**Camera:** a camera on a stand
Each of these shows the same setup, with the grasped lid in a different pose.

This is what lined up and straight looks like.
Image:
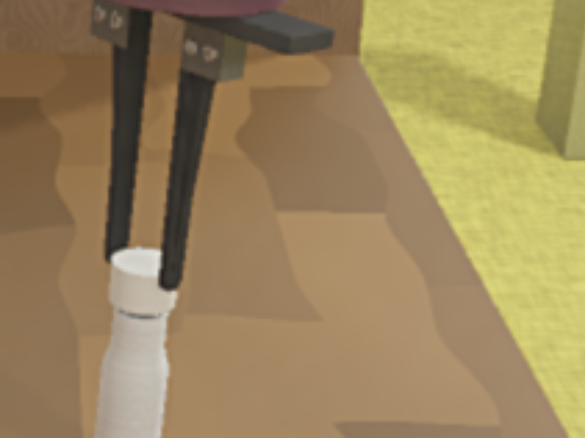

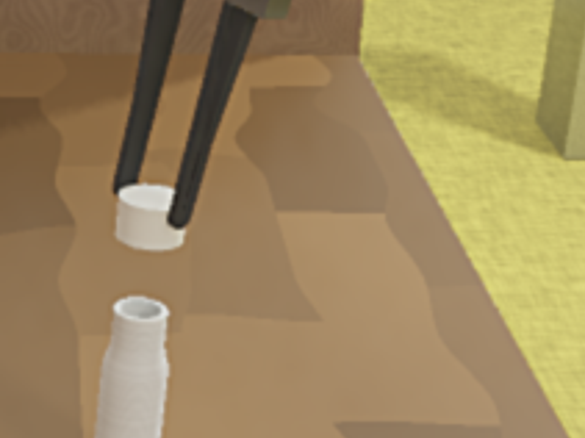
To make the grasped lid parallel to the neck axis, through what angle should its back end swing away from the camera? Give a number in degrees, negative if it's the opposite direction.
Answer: 0
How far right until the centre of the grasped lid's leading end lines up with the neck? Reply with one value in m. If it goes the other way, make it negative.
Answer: -0.0002
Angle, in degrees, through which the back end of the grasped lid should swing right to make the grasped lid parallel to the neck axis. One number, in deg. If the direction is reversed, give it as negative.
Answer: 0
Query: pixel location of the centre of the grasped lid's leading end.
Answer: (149, 237)
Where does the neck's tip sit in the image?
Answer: (140, 308)
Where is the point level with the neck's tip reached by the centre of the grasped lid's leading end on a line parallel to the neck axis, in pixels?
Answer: (141, 308)
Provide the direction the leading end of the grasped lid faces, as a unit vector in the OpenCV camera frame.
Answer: [-0.12, 0.90, 0.41]
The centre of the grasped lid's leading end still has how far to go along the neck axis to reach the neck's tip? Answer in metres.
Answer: 0.0270 m

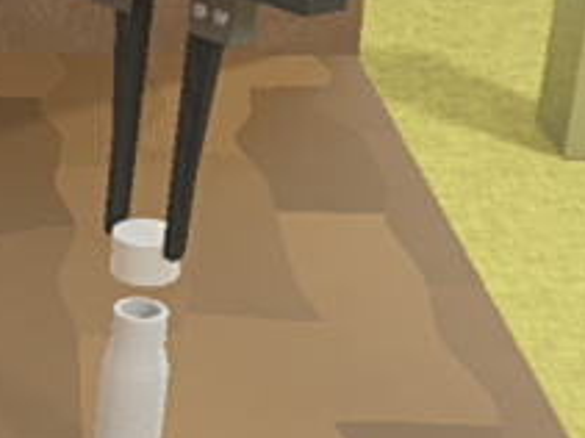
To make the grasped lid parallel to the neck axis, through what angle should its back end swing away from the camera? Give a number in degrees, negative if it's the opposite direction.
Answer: 1
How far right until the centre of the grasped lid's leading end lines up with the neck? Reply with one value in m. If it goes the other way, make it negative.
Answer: 0.0001
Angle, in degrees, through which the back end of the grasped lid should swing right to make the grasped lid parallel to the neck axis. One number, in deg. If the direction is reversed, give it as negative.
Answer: 2
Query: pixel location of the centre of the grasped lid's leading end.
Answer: (144, 272)
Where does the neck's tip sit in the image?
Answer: (140, 308)
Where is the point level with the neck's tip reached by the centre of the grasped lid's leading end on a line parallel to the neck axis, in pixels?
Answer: (140, 312)
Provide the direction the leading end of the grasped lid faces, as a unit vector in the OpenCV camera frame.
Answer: [-0.09, 0.90, 0.43]
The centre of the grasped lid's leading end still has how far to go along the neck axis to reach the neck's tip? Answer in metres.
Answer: 0.0155 m

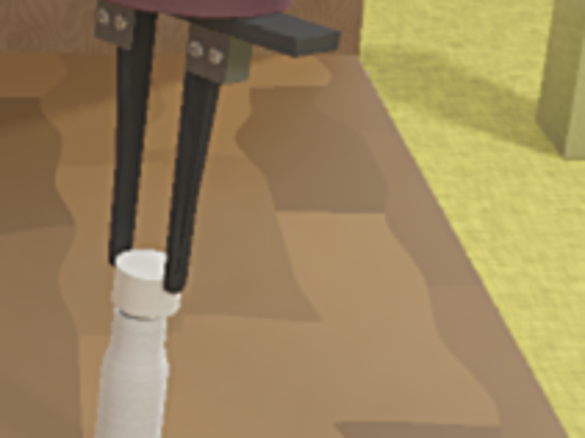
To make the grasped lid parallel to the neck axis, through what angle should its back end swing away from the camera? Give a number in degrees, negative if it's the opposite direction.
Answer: 2
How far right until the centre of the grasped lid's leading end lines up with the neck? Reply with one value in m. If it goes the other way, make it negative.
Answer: -0.0012
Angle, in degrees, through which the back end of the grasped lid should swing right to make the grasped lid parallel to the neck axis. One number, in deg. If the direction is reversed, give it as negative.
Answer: -2
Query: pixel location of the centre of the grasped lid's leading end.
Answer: (144, 303)
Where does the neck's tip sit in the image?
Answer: (140, 308)
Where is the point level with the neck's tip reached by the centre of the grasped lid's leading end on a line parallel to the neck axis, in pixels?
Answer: (144, 312)
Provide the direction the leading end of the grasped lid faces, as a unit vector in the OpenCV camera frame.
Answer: [-0.16, 0.89, 0.44]
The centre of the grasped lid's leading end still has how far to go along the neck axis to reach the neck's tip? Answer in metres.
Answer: 0.0035 m
